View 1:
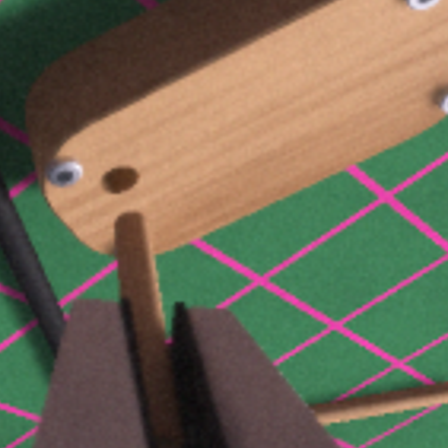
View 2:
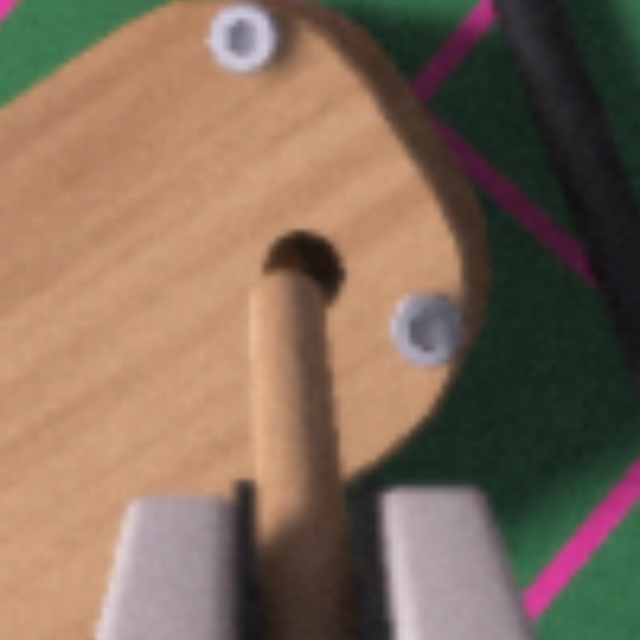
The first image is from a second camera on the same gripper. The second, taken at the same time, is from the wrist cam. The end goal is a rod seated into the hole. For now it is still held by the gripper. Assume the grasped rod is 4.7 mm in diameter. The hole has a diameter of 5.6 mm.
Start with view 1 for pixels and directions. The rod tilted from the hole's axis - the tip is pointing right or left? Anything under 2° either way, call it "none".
right
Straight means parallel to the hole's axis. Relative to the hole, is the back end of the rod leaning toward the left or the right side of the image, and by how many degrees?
Toward the left side, 5 degrees
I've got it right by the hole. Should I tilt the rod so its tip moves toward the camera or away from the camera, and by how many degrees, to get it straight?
Tip toward the camera, 23°
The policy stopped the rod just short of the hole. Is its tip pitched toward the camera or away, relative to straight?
Its tip is pitched away from the camera.
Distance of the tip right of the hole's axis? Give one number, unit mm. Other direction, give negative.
-0.3
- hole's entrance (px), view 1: (119, 180)
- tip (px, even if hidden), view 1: (131, 225)
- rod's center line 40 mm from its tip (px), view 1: (157, 441)
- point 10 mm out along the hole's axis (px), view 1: (137, 235)
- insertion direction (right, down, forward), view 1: [-0.19, -0.66, 0.72]
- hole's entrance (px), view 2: (303, 273)
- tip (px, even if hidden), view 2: (286, 301)
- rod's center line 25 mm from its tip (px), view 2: (304, 563)
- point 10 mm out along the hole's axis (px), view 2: (273, 300)
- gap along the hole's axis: 8.4 mm
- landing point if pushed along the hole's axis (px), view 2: (310, 279)
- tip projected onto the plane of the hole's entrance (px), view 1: (116, 178)
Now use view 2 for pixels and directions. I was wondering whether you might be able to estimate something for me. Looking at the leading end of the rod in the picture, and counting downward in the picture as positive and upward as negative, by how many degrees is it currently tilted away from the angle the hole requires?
-20°
